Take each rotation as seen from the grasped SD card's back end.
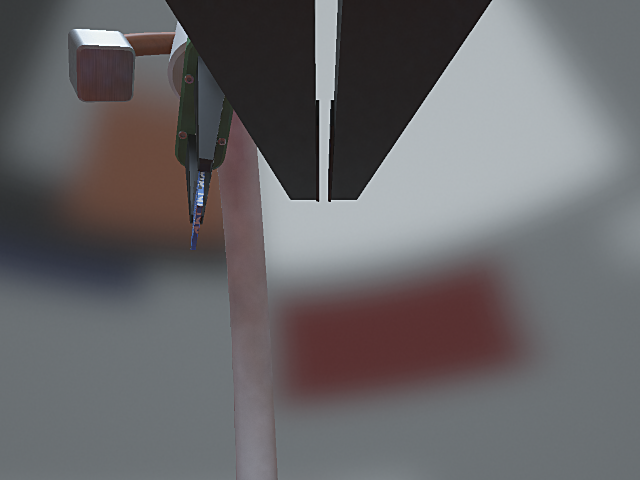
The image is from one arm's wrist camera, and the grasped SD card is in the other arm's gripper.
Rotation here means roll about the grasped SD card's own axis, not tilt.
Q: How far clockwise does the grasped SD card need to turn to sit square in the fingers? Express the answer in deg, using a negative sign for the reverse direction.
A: 0
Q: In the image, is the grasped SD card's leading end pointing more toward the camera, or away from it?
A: toward
